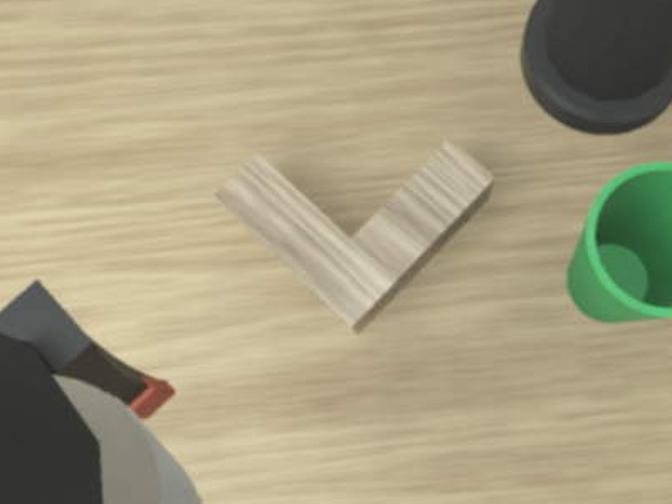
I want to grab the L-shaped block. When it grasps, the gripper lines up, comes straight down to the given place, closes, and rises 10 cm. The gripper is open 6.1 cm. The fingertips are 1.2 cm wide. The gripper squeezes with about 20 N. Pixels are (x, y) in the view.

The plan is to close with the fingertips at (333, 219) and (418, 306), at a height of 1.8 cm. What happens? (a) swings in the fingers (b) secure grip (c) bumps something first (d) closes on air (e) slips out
c
